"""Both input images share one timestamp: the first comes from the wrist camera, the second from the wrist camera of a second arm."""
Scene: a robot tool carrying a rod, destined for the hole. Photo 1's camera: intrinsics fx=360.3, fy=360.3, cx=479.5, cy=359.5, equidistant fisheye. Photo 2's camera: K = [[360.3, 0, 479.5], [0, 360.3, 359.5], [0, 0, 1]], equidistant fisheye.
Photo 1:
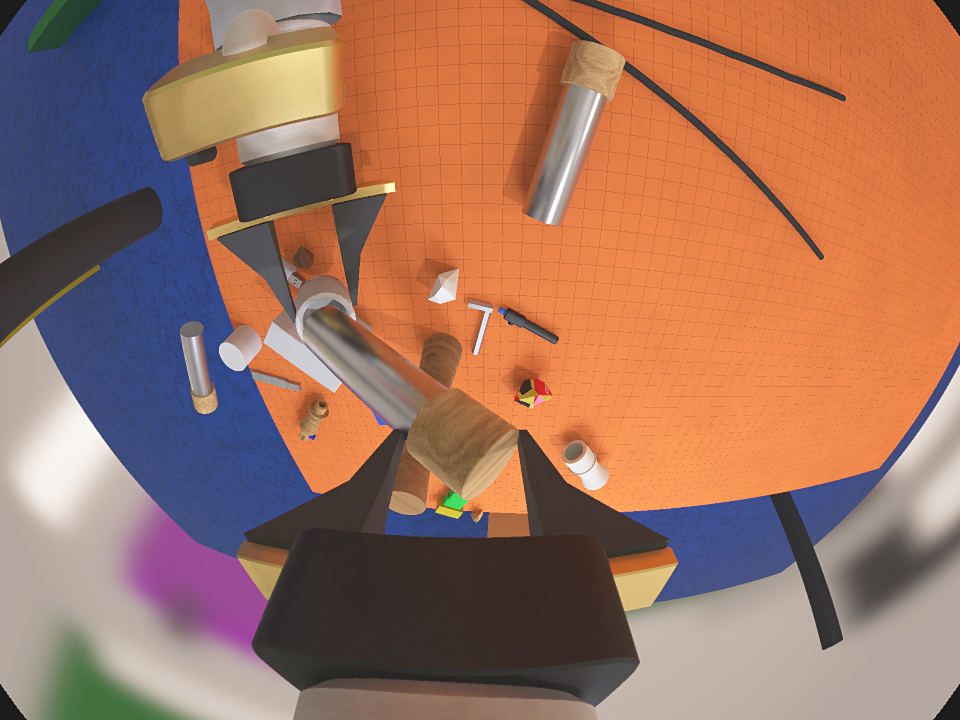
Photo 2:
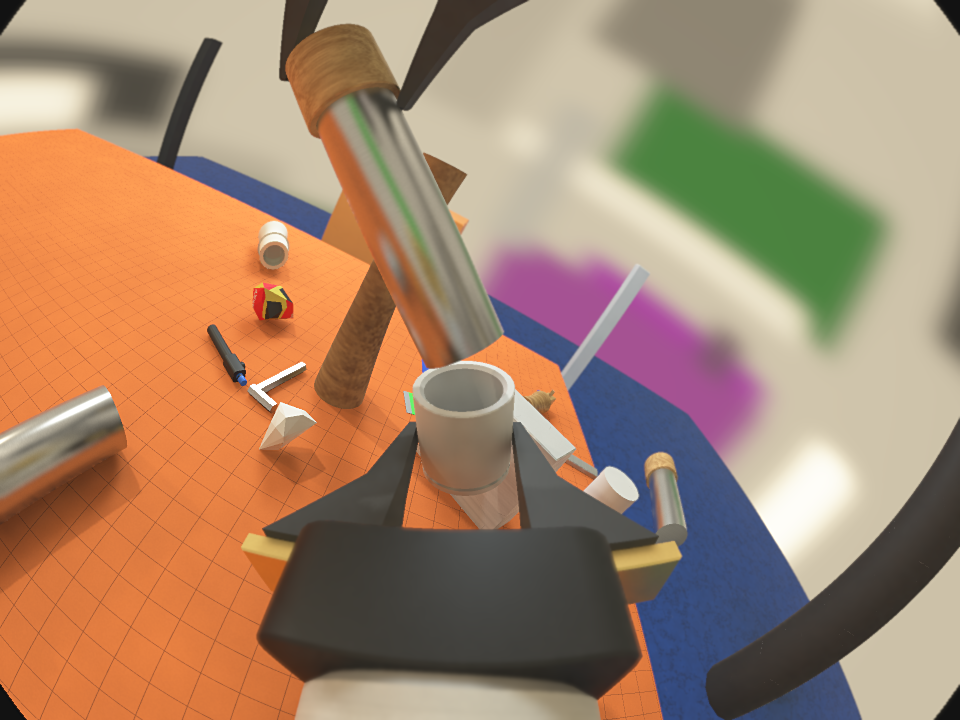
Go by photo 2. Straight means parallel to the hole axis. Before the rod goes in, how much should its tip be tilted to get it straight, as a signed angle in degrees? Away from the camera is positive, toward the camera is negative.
+13°
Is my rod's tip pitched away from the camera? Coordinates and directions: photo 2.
No.
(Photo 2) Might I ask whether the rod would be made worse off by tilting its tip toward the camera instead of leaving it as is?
Yes
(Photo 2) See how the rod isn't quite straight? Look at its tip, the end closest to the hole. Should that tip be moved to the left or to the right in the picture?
Left
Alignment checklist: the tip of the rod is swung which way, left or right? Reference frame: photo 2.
right
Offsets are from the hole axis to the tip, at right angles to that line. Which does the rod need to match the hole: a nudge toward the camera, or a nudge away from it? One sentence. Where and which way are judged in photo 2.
It needs a nudge away from the camera.
